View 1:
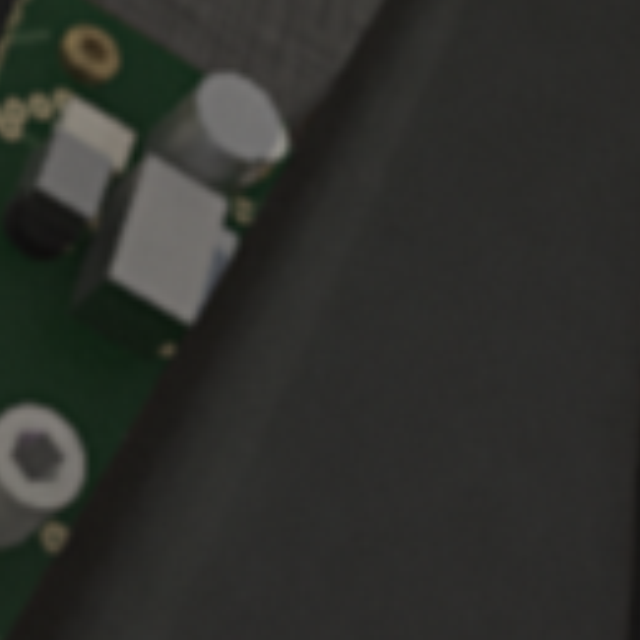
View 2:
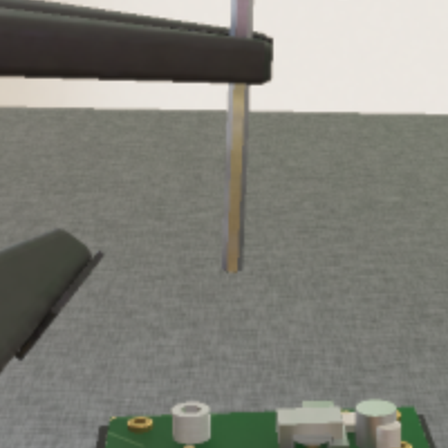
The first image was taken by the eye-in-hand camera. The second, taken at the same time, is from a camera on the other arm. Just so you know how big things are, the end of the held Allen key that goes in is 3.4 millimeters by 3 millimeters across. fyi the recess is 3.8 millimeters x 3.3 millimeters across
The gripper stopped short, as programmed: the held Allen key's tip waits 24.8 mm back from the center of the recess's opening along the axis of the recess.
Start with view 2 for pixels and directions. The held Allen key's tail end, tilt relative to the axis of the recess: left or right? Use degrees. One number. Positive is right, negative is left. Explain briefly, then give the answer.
Tip at x=232, y=270
30 mm back along its center line: x=239, y=85
If it were straight, that would be at x=226, y=85
The difference has a component of 13.0 px right
At about 6.52 px/mm, that's 13.0 / 6.52 = 2.0 mm
Its tail end leans asin(2.0 / 30) = 4° that way, so its tip points left
=> 4

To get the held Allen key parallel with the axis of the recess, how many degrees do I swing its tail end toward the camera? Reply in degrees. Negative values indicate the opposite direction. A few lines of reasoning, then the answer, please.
Tip at x=232, y=270
30 mm back along its center line: x=239, y=85
If it were straight, that would be at x=226, y=85
The difference has a component of 0.5 px away from the camera
At about 1.14 px/mm, that's 0.5 / 1.14 = 0.4 mm
Its tail end leans asin(0.4 / 30) = 1° that way, so its tip points toward the camera
=> 1

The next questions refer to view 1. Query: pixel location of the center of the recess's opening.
x=37, y=456

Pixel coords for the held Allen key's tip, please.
x=305, y=142

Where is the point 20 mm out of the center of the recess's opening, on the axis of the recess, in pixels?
x=232, y=286

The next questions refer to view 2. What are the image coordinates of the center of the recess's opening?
x=190, y=409

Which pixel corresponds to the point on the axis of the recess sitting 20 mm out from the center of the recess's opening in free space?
x=185, y=298

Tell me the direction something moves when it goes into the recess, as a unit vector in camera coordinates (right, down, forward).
[-0.05, 0.91, 0.41]

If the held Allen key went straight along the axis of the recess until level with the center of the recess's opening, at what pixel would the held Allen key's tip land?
x=236, y=407

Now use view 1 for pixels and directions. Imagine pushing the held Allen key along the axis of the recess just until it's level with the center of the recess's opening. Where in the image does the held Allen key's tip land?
x=69, y=352
